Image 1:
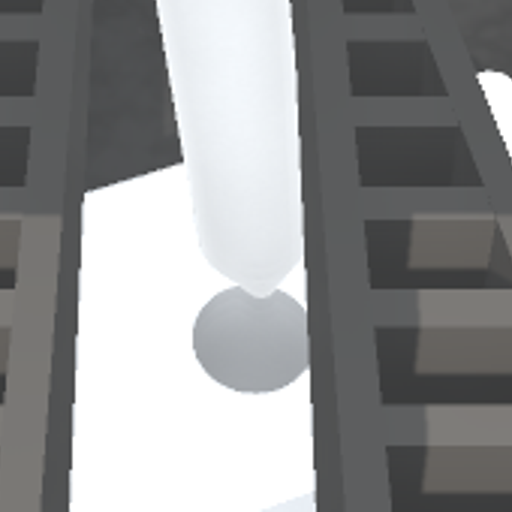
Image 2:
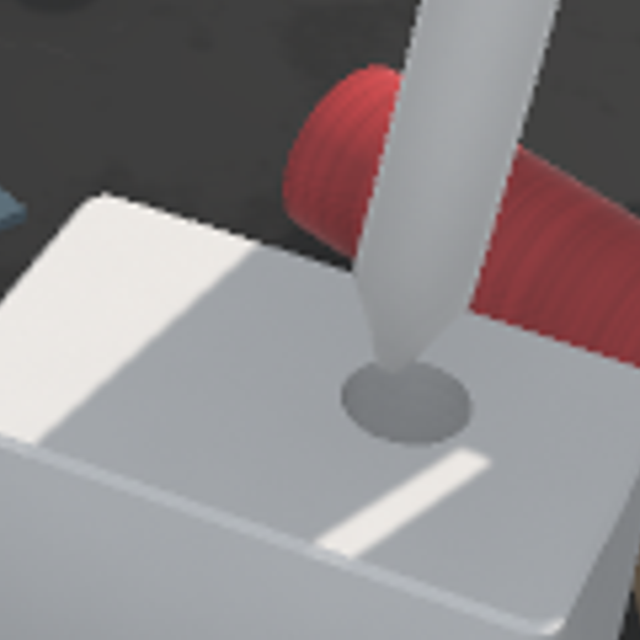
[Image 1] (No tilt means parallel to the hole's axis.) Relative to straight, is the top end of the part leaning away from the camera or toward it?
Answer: It leans 2 degrees toward the camera.

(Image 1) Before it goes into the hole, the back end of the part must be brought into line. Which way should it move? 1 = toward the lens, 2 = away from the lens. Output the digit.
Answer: 2

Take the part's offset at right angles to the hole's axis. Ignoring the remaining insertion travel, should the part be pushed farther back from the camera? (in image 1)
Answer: No.

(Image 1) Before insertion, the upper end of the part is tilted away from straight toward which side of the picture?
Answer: Left

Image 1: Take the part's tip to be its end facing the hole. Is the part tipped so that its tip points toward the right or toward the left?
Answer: Its tip points toward the right.

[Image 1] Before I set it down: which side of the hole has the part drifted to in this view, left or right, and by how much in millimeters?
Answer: Right, 0.6 millimeters

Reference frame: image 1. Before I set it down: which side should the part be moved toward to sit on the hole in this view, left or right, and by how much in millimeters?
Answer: Left, 0.6 millimeters
